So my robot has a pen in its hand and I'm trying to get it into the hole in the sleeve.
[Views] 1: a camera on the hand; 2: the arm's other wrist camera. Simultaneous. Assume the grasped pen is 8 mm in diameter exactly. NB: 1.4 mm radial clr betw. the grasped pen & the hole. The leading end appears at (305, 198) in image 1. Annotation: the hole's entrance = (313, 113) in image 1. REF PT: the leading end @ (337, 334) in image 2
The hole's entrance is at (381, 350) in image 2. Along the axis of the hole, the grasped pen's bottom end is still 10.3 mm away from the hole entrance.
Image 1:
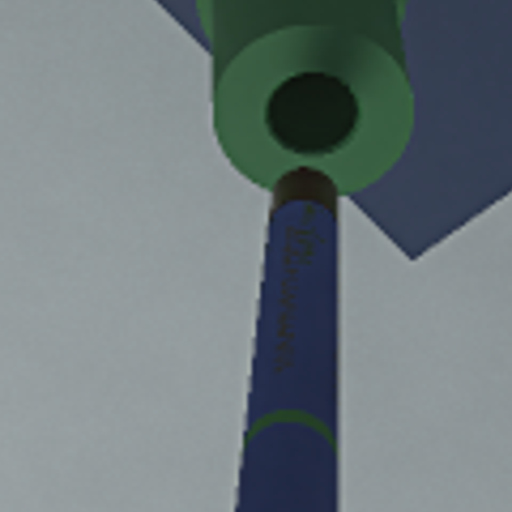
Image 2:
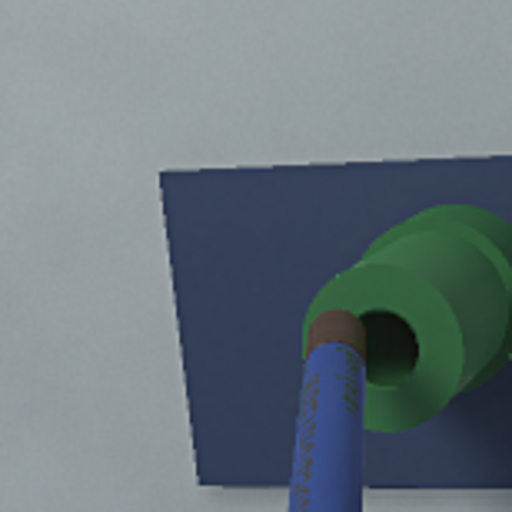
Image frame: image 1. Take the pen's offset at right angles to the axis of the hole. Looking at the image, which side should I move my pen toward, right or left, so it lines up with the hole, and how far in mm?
Right, 1.8 mm
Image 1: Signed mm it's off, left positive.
1.8 mm
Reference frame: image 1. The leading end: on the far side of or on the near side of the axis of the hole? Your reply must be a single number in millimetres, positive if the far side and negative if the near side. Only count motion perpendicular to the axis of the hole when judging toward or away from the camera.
5.0
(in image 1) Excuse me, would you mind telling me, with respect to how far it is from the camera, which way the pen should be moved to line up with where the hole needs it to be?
Nearer the camera
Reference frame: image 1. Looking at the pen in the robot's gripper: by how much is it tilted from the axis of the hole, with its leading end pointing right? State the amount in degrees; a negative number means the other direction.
2.2
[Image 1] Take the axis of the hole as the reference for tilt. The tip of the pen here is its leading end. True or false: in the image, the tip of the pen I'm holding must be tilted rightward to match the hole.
False
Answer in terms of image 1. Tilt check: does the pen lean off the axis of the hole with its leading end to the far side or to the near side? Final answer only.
Far side
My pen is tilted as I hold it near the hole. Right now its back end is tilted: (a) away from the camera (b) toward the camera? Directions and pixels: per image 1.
b
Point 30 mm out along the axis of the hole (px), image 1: (327, 262)
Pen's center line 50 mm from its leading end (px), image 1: (296, 353)
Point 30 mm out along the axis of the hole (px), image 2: (315, 401)
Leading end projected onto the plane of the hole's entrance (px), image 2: (359, 319)
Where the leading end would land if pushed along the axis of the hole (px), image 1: (301, 150)
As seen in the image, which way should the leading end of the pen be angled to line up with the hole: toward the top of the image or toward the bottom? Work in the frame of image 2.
bottom
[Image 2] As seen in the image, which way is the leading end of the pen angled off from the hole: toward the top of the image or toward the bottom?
top
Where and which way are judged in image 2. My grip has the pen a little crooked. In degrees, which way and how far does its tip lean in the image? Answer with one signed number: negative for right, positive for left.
16.1°
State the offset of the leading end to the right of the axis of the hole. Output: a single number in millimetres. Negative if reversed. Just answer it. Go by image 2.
-3.3
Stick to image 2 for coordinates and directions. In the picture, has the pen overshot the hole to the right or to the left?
It has overshot to the left.
